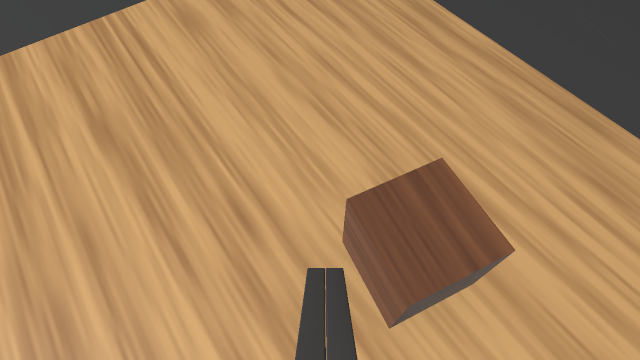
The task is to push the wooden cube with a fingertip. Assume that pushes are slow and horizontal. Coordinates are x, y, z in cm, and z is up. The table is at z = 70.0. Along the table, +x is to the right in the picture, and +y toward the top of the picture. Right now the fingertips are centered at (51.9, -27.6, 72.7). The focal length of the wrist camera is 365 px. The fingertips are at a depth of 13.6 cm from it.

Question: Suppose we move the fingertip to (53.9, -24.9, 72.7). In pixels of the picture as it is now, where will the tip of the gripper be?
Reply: (373, 220)

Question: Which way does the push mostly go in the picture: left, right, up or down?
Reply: up

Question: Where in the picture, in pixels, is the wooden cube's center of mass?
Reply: (414, 245)

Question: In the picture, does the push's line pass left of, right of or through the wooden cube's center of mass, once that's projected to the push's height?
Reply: Left of it

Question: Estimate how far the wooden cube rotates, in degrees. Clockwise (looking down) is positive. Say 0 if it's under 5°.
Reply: 18

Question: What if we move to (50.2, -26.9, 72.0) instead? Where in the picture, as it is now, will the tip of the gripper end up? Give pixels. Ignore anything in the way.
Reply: (282, 273)

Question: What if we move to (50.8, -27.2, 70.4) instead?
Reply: (299, 291)
